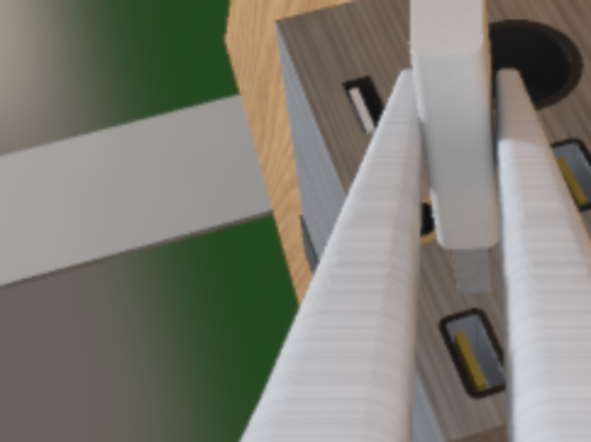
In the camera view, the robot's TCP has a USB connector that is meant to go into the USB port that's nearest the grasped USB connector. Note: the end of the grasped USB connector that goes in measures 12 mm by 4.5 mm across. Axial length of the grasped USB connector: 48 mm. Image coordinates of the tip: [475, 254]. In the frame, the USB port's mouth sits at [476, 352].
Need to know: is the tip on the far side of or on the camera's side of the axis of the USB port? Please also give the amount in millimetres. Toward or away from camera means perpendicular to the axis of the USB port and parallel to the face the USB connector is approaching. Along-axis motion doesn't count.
1.1 mm to the far side

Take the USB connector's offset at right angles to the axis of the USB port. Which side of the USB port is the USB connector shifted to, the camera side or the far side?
The far side, 1.1 mm.

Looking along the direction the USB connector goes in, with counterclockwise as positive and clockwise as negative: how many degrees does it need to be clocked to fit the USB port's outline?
20°

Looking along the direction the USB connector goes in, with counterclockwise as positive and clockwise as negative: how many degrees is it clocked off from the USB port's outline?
-20°

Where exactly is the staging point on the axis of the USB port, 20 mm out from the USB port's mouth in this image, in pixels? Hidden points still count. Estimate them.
[474, 262]

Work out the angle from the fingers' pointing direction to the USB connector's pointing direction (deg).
68

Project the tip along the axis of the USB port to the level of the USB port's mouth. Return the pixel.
[477, 346]

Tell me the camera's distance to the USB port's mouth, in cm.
21.8 cm

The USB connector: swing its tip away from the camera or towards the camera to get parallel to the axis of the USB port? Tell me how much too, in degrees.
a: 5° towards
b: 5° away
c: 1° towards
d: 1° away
a

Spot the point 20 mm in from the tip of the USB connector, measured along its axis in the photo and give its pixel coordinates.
[464, 162]

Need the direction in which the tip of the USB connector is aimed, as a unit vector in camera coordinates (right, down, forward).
[0.07, 0.63, 0.77]

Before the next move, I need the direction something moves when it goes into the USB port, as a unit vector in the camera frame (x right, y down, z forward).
[0.02, 0.70, 0.71]

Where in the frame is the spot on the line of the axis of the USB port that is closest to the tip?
[474, 260]

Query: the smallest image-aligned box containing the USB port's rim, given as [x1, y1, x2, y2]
[445, 313, 508, 392]

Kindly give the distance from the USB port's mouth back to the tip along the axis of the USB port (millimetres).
20.4
